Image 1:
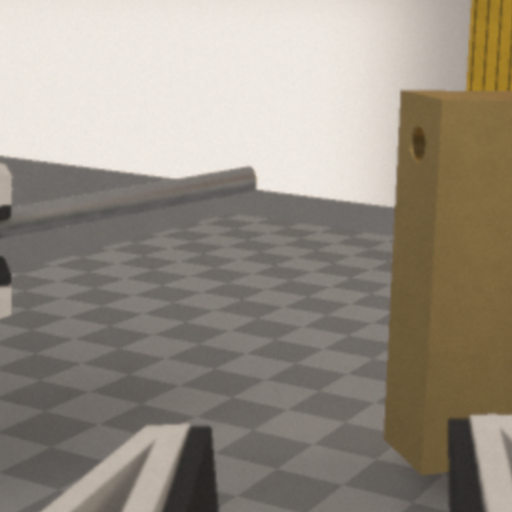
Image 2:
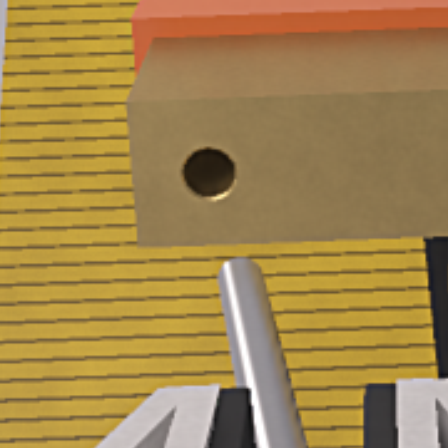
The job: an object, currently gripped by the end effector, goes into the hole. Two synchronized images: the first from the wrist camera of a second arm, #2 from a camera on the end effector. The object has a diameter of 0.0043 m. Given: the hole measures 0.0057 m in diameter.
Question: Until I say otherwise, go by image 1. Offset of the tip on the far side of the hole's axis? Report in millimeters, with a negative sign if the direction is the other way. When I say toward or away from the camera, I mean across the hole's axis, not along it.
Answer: 0.4
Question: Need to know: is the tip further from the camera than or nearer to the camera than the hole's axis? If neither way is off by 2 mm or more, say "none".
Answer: none
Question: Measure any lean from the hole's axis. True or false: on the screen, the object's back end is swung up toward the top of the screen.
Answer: False
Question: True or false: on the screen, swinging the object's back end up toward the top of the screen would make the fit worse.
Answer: False
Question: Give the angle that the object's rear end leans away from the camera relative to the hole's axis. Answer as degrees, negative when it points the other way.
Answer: -3
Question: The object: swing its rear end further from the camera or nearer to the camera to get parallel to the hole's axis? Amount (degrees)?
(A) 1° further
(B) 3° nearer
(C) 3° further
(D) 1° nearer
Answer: C
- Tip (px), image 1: (252, 178)
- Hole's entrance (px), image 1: (417, 144)
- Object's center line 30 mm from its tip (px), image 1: (67, 211)
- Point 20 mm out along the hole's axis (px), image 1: (307, 144)
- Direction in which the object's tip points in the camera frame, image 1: [0.89, -0.18, 0.42]
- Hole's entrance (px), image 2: (209, 173)
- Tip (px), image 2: (240, 278)
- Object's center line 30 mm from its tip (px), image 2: (270, 413)
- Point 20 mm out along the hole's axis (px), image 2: (192, 245)
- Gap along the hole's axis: 29.3 mm
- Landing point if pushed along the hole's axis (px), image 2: (257, 168)
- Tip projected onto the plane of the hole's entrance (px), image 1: (417, 175)
